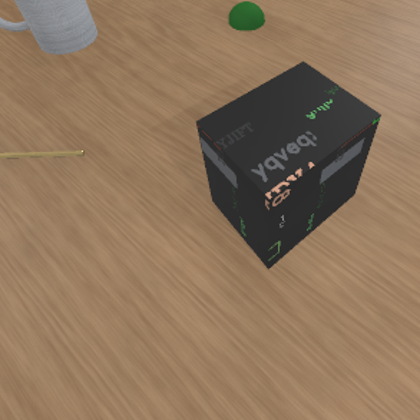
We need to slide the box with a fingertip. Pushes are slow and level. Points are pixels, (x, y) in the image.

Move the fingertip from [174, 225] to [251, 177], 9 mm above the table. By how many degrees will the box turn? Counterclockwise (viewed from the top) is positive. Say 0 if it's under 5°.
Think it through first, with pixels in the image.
In the image, it goes mostly right.
The center of mass is at [286, 163]. Projected to the push's height, it's at [284, 192].
The push's line passes above the center of mass.
Pushing right, above the center of mass, turns it clockwise.
Answer: -23
